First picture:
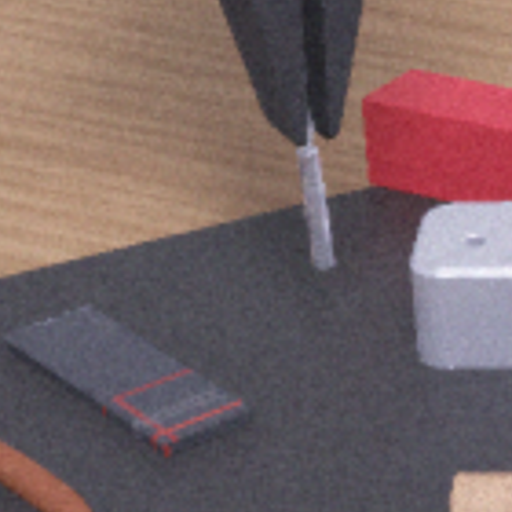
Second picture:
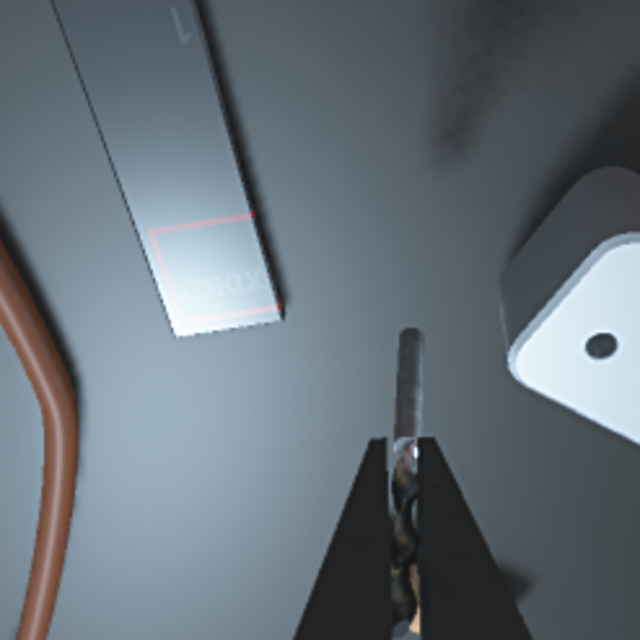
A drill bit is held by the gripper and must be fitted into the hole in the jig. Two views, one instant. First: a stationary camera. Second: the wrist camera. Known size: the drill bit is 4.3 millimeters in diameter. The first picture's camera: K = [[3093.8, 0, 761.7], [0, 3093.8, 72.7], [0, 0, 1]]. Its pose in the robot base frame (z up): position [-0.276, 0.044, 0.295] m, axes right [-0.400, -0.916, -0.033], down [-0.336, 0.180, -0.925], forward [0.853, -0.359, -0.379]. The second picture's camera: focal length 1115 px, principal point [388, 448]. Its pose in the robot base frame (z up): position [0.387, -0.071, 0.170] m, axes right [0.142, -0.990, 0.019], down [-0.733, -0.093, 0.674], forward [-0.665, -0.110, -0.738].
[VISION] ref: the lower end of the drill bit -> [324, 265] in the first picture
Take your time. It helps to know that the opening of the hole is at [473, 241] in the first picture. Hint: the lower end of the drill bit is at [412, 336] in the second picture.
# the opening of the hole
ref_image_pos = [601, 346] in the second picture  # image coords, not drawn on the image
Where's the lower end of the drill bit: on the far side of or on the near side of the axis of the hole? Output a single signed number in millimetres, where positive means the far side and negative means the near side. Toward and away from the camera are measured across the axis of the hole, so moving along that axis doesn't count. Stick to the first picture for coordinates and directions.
-9

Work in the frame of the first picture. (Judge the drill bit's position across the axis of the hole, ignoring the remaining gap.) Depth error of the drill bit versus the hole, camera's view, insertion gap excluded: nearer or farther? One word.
nearer

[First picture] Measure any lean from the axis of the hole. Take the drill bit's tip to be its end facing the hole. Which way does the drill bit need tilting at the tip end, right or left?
Left

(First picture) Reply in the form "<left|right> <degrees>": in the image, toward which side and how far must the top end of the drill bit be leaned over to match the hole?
right 3

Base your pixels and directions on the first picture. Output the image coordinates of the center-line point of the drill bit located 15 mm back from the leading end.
[314, 200]

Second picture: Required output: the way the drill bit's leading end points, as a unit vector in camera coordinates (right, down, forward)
[0.04, -0.69, 0.72]

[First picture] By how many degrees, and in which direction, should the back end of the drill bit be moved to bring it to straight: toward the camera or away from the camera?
2°, away from the camera

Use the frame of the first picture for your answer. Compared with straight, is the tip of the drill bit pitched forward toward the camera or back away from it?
The tip is pitched back away from the camera.

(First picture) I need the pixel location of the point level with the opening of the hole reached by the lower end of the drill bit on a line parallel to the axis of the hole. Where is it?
[325, 273]

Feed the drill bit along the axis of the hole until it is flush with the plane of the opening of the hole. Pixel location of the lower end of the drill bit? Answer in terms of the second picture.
[411, 329]

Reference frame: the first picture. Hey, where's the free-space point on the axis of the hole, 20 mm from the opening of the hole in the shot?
[466, 152]

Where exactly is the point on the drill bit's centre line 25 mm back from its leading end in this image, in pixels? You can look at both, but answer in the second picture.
[408, 442]

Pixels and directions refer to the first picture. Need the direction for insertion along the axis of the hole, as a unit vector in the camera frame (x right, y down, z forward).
[0.03, 0.92, 0.38]

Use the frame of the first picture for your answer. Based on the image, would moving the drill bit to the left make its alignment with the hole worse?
Yes

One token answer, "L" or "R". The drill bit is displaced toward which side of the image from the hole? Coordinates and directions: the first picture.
L

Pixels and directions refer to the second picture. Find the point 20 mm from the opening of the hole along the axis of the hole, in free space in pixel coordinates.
[622, 426]

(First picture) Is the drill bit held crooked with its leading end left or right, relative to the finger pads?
Right
